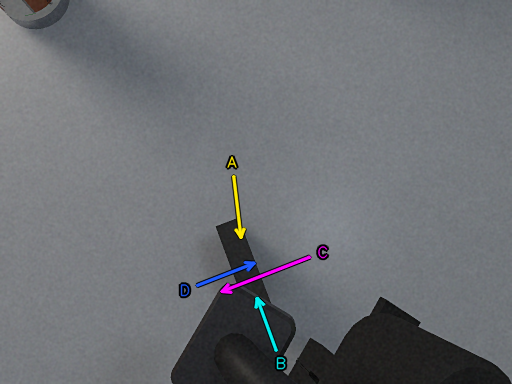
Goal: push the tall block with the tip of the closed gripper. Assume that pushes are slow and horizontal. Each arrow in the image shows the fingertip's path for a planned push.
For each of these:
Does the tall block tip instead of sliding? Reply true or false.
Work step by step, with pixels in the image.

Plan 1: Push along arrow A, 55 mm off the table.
Center of mass: [245, 266]
Path: [233, 176] to [241, 237]
The push is 55 mm up, and the edge of the base is 35 mm past the center of mass.
Tipping takes table friction over about 0.6, and most tables have less.
Answer: false
